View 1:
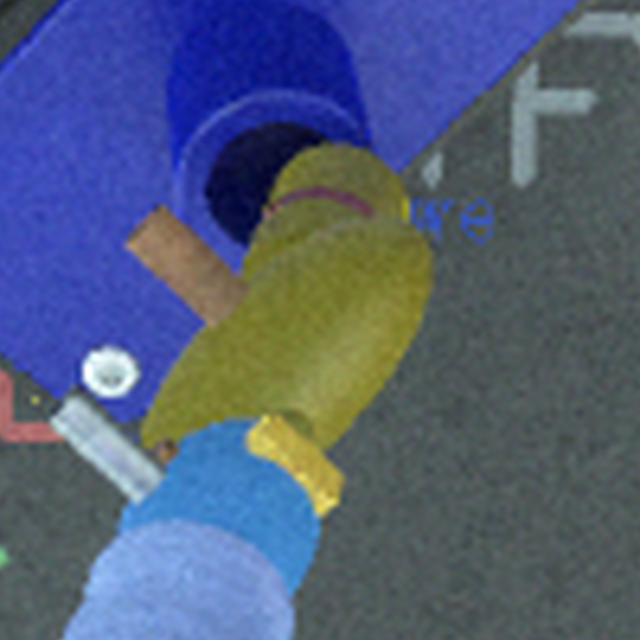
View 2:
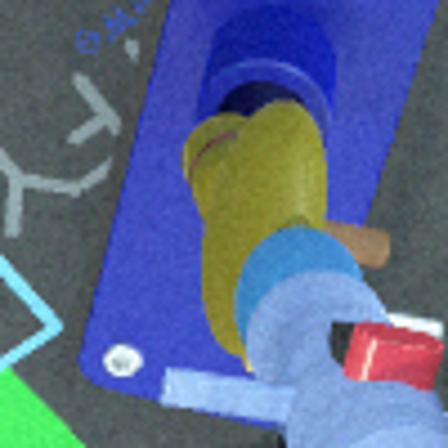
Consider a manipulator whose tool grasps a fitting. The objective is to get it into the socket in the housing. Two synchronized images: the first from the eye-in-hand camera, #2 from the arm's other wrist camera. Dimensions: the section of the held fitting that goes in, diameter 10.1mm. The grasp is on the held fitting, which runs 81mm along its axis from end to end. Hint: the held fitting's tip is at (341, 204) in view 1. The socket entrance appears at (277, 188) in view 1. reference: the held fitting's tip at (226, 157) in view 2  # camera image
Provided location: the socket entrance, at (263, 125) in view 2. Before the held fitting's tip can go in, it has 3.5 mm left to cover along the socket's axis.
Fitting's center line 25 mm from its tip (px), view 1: (276, 377)
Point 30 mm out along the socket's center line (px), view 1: (312, 395)
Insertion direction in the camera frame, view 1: [-0.03, -0.60, 0.80]
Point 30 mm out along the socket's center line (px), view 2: (243, 253)
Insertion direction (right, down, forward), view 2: [0.00, -0.52, 0.86]
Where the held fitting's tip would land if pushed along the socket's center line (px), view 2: (229, 144)
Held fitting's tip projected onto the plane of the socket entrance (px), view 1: (337, 183)
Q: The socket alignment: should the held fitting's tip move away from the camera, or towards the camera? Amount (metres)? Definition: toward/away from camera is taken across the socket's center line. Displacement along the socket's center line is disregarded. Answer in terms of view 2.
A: 0.0029 m towards
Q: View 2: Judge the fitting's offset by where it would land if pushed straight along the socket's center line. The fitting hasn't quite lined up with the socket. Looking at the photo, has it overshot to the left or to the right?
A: It has overshot to the left.
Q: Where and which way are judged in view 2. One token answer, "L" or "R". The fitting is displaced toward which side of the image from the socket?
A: L
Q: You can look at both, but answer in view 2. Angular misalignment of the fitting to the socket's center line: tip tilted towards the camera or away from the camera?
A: Away
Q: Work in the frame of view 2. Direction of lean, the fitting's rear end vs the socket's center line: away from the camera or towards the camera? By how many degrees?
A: 10° towards
